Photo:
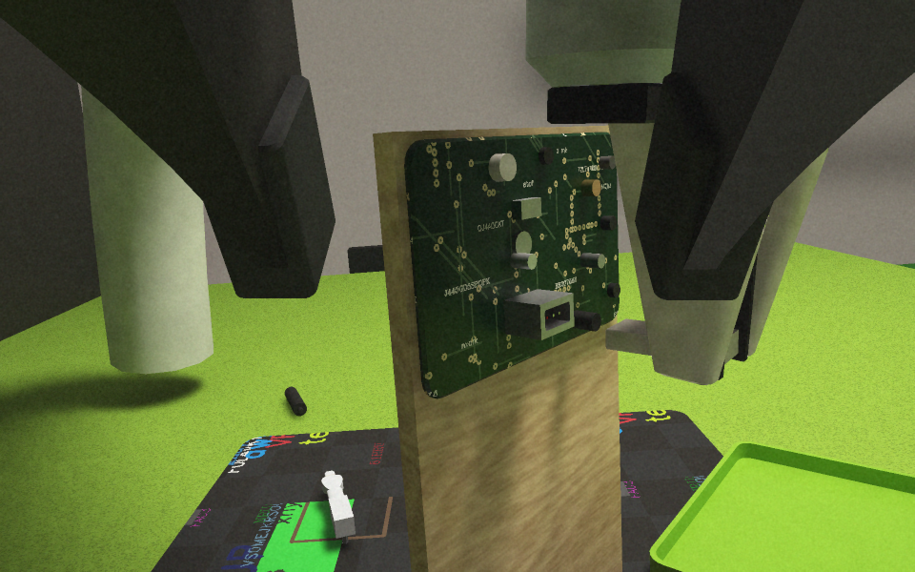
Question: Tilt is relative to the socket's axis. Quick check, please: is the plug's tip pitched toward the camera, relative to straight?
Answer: Yes

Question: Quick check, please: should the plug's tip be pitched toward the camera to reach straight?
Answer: No

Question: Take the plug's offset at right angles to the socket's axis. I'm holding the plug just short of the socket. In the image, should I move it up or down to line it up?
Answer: up

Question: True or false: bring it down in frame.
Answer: False

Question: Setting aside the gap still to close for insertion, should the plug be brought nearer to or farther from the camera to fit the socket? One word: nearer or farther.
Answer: nearer
